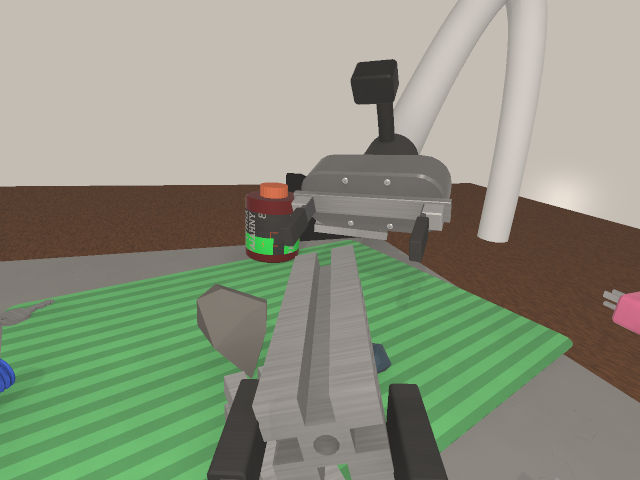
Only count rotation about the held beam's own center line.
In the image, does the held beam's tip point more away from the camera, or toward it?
away
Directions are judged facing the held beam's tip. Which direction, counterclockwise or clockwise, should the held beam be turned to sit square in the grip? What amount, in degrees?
counterclockwise, 13.3°
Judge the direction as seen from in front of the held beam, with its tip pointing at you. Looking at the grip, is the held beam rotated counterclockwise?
no
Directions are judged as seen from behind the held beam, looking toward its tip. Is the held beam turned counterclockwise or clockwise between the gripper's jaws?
counterclockwise
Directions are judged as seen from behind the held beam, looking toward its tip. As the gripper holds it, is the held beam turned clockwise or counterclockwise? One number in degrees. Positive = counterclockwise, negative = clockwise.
13.3
